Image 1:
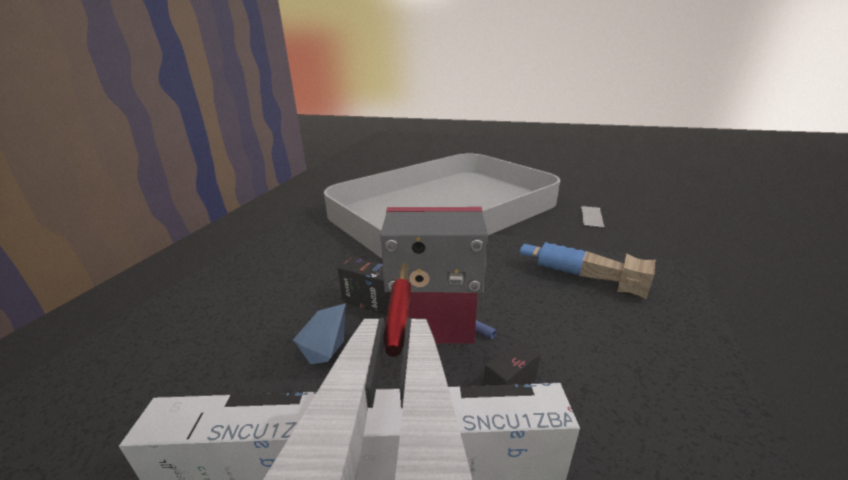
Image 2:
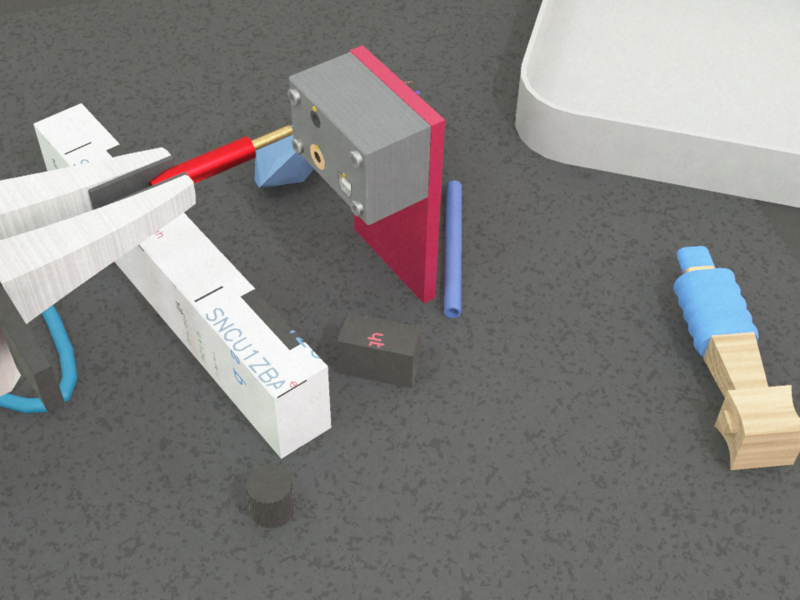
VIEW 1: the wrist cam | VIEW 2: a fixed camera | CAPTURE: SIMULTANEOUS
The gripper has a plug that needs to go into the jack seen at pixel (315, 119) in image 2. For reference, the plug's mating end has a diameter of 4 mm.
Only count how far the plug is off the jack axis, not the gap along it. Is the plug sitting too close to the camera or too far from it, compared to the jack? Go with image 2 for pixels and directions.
Too far
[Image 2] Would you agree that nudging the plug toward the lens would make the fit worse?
No
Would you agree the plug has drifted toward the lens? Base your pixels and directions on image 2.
No
